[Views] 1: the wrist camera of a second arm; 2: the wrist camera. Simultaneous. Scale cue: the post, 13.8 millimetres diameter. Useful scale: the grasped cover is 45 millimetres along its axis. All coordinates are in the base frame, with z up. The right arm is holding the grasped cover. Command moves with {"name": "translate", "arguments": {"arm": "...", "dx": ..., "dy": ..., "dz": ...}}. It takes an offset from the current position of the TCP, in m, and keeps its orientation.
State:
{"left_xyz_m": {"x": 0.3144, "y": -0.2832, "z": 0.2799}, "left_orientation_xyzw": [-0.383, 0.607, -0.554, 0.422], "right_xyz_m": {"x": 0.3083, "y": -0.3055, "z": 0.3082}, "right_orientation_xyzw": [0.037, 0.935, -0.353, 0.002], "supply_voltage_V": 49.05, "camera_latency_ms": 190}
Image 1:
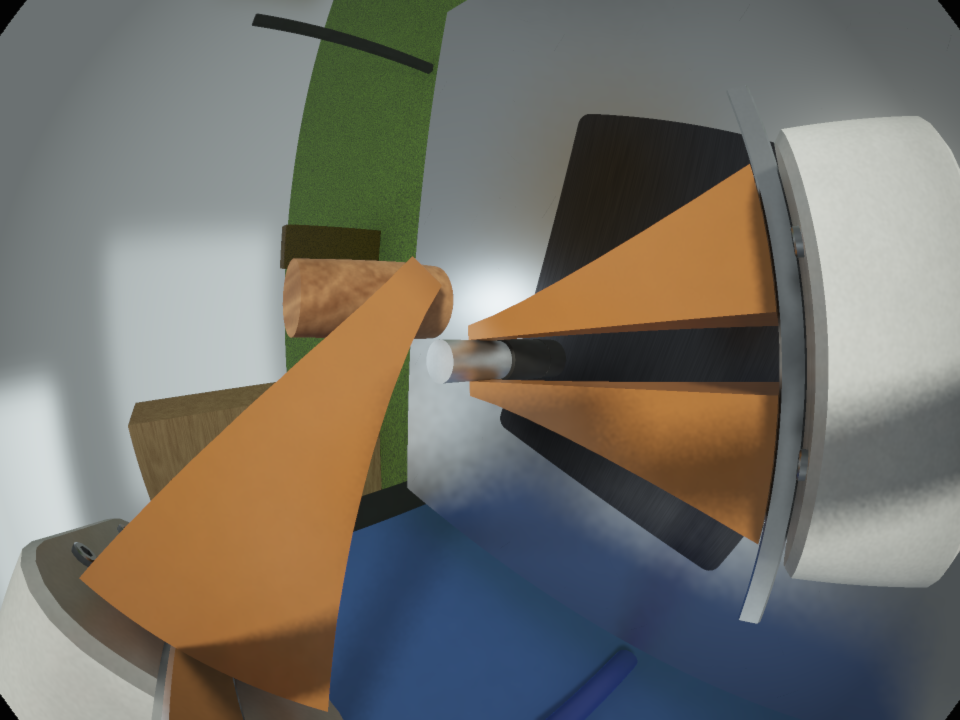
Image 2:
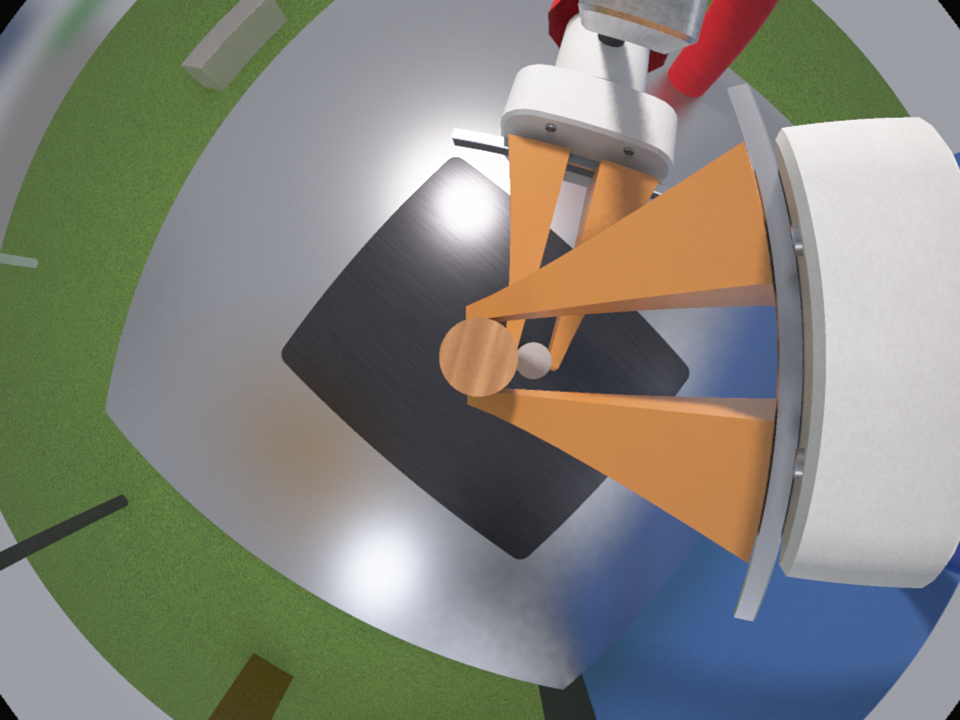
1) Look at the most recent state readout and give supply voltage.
49.05 V
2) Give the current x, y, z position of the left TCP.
{"x": 0.3144, "y": -0.2832, "z": 0.2799}
